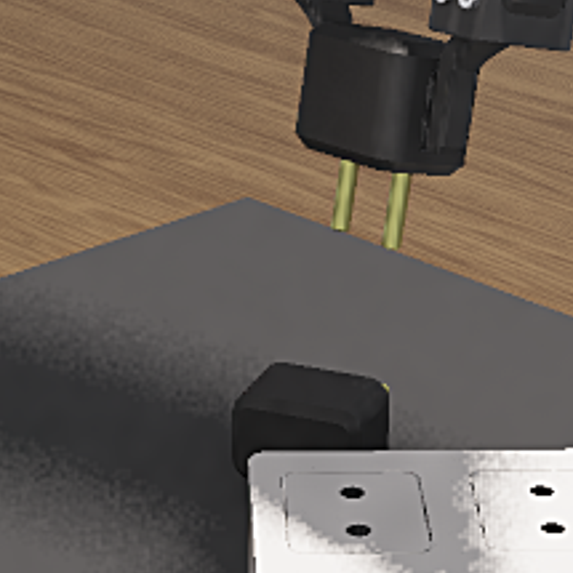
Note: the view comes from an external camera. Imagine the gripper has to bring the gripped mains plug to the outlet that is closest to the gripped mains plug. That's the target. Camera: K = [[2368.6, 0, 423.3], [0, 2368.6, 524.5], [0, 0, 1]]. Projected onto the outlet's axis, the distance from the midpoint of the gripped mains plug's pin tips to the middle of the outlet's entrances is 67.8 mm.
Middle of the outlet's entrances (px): [355, 511]
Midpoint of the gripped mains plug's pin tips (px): [365, 239]
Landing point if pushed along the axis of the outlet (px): [356, 510]
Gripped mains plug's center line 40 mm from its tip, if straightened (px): [370, 62]
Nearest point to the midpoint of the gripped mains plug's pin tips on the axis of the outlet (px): [363, 239]

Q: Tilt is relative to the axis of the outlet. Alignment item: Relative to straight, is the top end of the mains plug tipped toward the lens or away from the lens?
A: The top end is tipped 12.9° away from the lens.

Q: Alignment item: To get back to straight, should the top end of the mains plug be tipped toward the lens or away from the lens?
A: The top end should be tipped 12.9° toward the lens.

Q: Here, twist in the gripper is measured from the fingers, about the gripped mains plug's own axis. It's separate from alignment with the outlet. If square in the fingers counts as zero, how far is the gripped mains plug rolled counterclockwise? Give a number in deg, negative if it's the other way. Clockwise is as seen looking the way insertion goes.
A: 0.0

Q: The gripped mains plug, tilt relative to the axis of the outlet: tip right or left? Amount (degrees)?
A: Left, 6.9°

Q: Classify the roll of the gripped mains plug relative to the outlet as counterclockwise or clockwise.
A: Counterclockwise
